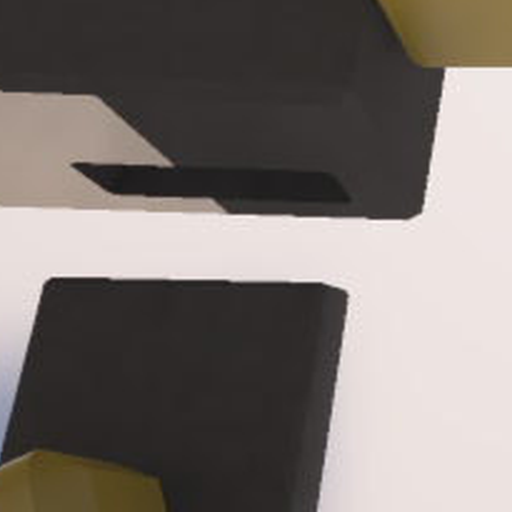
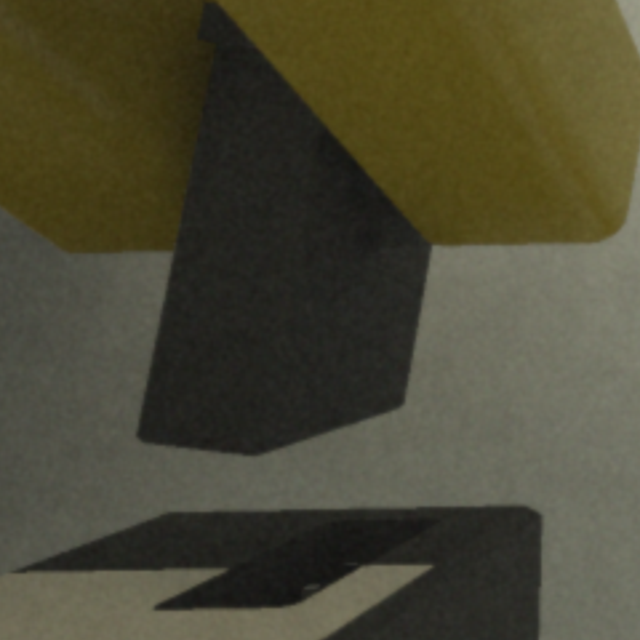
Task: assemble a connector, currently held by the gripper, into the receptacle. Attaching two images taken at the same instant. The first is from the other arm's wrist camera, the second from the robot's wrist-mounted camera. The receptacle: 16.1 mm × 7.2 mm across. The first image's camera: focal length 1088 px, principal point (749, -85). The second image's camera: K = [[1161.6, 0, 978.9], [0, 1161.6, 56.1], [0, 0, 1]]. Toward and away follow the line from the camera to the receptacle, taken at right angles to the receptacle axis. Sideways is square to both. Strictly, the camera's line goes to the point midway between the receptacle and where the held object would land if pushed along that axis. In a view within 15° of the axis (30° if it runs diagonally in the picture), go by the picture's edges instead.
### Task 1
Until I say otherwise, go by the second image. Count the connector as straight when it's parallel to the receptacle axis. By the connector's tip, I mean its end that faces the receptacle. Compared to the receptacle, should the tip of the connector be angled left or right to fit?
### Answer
Right.

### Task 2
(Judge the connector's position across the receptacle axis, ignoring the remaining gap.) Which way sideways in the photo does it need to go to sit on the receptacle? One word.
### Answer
right

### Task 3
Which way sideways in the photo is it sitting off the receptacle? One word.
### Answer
left

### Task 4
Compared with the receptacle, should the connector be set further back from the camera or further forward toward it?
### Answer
Further forward

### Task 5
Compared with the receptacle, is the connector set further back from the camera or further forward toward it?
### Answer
Further back
